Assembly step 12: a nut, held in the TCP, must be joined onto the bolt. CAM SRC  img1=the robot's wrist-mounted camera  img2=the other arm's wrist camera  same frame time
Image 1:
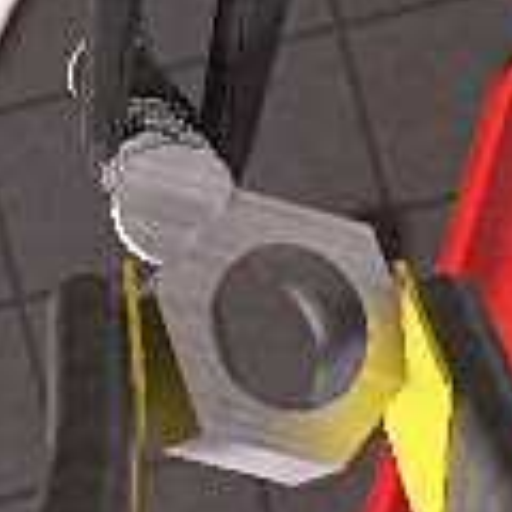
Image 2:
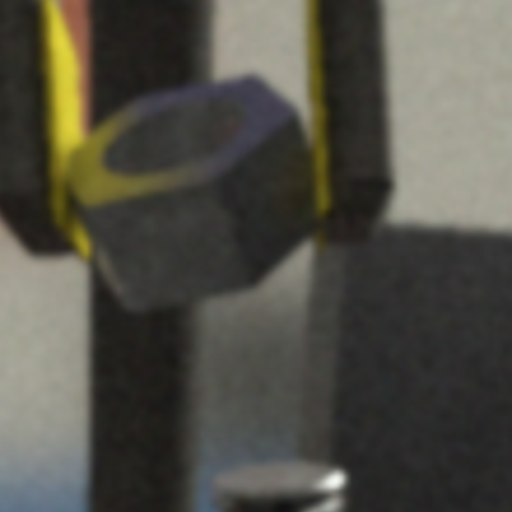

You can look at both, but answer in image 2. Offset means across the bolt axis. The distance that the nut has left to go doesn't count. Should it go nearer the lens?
Yes

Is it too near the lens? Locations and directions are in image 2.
No

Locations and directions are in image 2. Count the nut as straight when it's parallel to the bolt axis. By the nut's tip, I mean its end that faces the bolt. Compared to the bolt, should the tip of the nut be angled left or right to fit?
Left.

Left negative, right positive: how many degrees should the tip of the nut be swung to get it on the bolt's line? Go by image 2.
-15.0°

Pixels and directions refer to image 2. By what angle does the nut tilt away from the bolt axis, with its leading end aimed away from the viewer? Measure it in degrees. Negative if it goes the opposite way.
22.8

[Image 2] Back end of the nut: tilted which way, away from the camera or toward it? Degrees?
Toward the camera, 22.8°
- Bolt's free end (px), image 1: (175, 204)
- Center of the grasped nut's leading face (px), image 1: (244, 350)
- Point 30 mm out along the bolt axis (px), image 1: (210, 277)
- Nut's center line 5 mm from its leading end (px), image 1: (270, 336)
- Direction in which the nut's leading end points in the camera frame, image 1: [-0.25, 0.39, 0.89]
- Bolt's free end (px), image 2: (275, 476)
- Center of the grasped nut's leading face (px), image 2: (213, 245)
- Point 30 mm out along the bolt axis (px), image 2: (247, 23)
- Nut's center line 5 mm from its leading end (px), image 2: (190, 182)
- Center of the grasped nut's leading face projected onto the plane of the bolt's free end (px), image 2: (229, 458)
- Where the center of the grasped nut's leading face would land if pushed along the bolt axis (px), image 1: (221, 304)

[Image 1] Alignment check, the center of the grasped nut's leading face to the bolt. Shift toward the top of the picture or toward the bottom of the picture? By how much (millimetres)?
7.6 mm up

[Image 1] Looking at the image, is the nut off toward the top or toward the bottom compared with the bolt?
It's off toward the bottom of the image.
